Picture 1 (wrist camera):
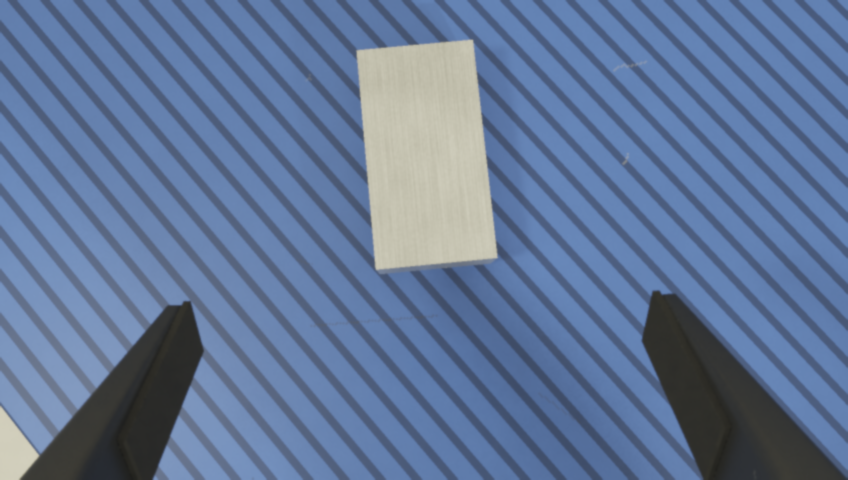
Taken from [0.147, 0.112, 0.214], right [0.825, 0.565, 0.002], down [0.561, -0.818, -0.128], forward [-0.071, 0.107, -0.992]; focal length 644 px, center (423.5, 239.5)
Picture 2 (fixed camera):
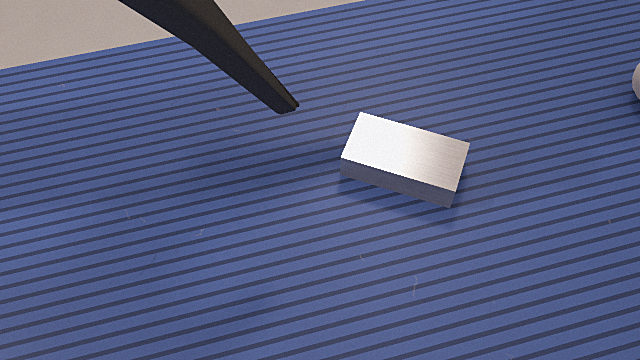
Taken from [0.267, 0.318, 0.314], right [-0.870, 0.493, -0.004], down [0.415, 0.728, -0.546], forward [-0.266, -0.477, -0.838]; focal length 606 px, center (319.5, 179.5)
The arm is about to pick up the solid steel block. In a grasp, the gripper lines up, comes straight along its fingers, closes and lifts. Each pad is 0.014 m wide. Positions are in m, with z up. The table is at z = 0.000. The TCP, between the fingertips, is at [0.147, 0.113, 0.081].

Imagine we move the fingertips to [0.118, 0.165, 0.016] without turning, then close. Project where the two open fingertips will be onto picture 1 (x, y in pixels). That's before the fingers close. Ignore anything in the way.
[296, 134] and [587, 128]

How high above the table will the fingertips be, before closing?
0.016 m

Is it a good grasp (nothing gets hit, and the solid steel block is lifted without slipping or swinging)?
Yes

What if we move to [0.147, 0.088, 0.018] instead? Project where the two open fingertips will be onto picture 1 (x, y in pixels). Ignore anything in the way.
[219, 395] and [529, 388]

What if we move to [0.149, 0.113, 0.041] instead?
[255, 329] and [601, 321]

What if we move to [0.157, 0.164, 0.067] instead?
[386, 167] and [779, 159]

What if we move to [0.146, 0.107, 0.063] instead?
[205, 344] and [603, 335]

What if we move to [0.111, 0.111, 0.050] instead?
[125, 251] and [484, 243]

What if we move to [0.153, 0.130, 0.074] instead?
[282, 275] and [705, 265]

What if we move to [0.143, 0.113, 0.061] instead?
[215, 317] and [605, 308]

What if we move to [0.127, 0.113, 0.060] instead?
[163, 276] and [547, 268]
